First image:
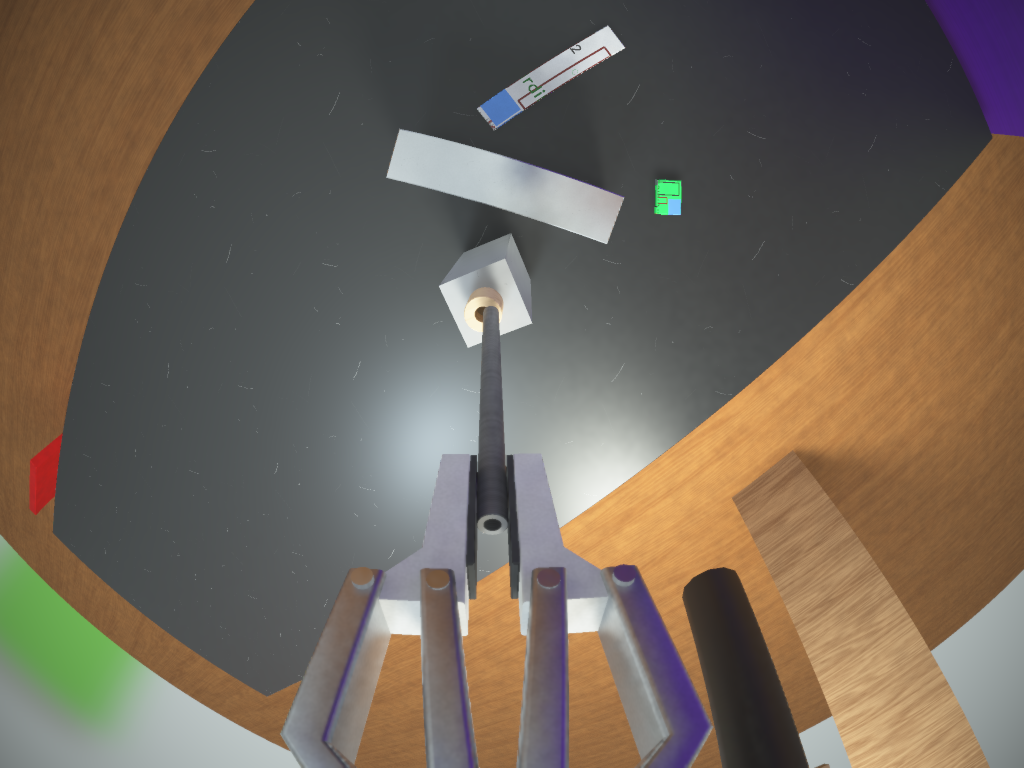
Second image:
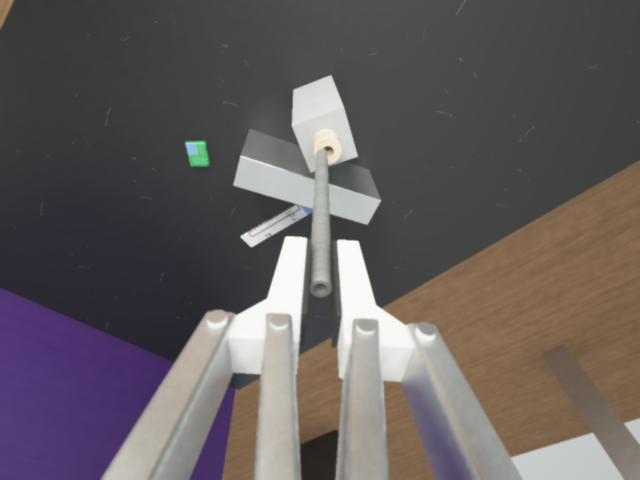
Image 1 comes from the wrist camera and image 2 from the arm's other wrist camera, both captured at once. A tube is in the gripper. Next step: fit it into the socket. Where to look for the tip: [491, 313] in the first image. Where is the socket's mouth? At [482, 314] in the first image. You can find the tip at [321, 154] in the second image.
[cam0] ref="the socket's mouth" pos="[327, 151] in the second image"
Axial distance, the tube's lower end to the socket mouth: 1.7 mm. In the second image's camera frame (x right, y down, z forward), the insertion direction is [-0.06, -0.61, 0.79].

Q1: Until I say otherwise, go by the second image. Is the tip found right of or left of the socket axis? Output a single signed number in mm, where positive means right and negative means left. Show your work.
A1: Tip at [321, 154], socket at [327, 151]
Gap along the axis ≈ 1.7 mm
Pushed straight in, it lands at [321, 153]
Its miss has a component of 6.4 px left
Scale that way ≈ 1.47 px/mm
Offset = 6.4 / 1.47 = 4.4 mm
So: -4.4
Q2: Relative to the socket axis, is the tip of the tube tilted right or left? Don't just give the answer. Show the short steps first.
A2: Tip at [321, 154]
50 mm back along its center line: [321, 183]
If it were straight, that would be at [327, 190]
The difference has a component of 4.4 px left
At about 1.82 px/mm, that's 4.4 / 1.82 = 2.4 mm
Its tail end leans asin(2.4 / 50) = 3° that way, so its tip points right
So: Right
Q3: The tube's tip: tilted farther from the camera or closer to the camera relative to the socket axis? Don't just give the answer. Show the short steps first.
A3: If it were straight, the tube would be seen about 23° from end-on
It's seen about 18° from end-on
Its tail end leans 23 - 18 = 5° closer to the camera, so its tip points farther from the camera
So: Farther
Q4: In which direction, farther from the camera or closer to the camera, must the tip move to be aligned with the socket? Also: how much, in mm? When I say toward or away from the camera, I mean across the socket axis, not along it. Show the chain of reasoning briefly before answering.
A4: The second image: tip at [321, 154], socket at [327, 151]
The first image: tip at [491, 313], socket at [482, 314]
Let g be the gap along the axis, d the offset away from the second image's camera, and s the offset to the right in the second image
s ≈ -4.4 mm
In the second image it looks 0.7 mm out along the axis: 0.39 g + 0.92 d + 0.02 s = 0.7
In the first image it looks -1.7 mm out along the axis: 0.31 g - 0.82 d + 0.47 s = -1.7
Solving: g = 1.6 mm, d = 0.2 mm
So: Closer, 0.2 mm
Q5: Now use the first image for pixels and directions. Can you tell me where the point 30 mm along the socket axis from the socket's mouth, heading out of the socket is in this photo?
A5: [476, 335]
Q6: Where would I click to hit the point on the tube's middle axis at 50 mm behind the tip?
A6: [491, 360]
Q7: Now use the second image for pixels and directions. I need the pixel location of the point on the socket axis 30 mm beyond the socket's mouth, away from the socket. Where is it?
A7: [331, 171]
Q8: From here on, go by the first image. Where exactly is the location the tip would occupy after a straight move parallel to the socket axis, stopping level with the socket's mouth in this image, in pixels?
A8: [491, 312]
